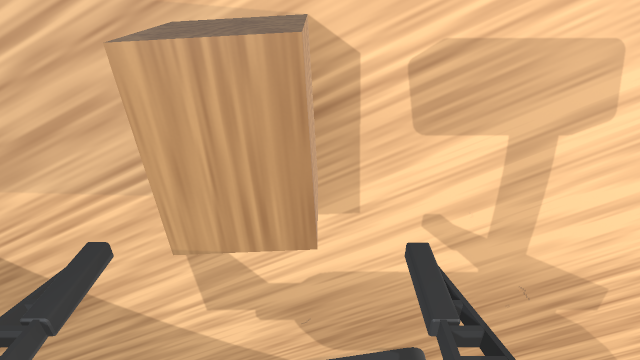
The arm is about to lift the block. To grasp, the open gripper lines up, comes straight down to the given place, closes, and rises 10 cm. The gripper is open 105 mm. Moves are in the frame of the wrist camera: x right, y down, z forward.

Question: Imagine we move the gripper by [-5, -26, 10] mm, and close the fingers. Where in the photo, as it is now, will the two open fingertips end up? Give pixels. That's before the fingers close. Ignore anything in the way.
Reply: [113, 176] and [385, 176]

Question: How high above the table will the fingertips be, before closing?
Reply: 16 mm

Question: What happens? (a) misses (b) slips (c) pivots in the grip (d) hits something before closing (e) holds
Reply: e
